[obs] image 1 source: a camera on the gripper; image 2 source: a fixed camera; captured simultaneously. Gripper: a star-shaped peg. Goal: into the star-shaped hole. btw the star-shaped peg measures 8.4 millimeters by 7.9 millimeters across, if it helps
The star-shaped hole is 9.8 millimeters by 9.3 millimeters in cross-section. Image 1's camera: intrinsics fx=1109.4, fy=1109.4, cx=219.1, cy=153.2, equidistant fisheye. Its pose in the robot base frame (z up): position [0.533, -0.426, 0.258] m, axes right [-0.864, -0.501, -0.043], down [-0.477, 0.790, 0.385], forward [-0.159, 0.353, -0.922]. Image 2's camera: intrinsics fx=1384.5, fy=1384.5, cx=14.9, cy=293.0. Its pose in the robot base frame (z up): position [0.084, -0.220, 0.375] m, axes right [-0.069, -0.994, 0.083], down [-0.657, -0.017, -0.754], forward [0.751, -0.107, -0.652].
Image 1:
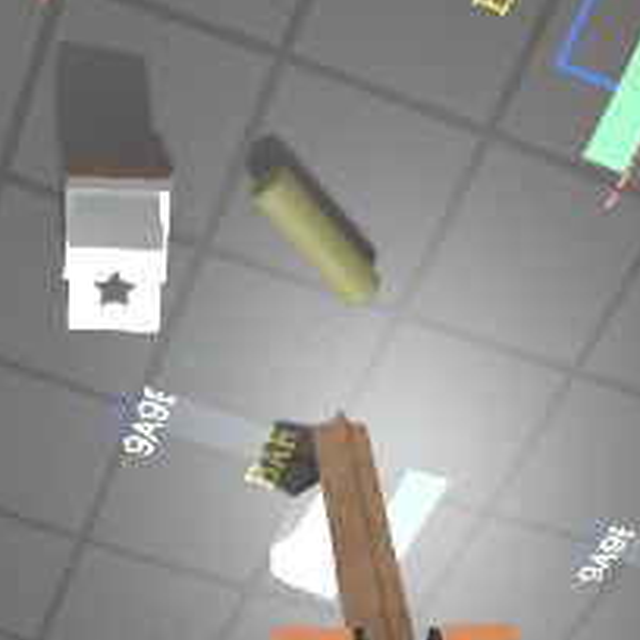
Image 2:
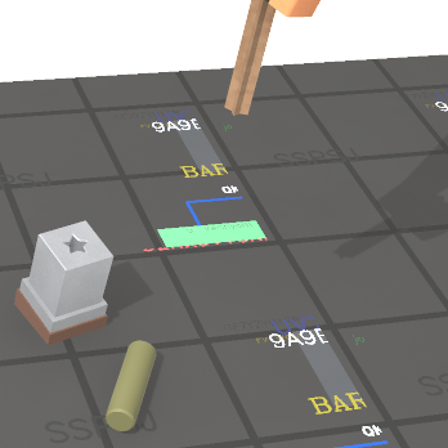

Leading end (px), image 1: x=337, y=431
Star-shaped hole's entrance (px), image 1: x=114, y=290
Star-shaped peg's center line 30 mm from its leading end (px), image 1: x=365, y=574
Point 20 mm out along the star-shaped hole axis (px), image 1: x=114, y=337
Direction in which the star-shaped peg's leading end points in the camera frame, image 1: [-0.04, -0.43, 0.90]
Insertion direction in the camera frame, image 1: [-0.07, -0.39, 0.92]
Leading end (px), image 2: x=237, y=109
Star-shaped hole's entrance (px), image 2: x=76, y=244
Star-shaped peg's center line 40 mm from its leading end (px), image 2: x=262, y=10
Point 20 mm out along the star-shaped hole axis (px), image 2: x=85, y=207
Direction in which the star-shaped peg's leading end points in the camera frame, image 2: [-0.09, 0.69, 0.72]
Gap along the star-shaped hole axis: 87 mm
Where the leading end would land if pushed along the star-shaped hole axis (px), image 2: x=179, y=284
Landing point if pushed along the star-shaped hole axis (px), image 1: x=272, y=190
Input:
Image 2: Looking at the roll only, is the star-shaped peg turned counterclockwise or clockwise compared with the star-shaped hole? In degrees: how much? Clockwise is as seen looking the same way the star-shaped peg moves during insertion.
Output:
Counterclockwise, 2°
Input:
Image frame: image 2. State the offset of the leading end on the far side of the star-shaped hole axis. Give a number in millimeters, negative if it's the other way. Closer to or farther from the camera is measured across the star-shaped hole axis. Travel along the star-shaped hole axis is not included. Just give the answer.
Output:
-6
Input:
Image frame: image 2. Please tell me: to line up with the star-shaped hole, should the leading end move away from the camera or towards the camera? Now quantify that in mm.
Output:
Away, 6 mm
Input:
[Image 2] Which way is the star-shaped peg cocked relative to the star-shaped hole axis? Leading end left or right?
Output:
Right
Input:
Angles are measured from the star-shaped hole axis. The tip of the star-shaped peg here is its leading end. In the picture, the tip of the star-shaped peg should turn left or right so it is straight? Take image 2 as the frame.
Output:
left
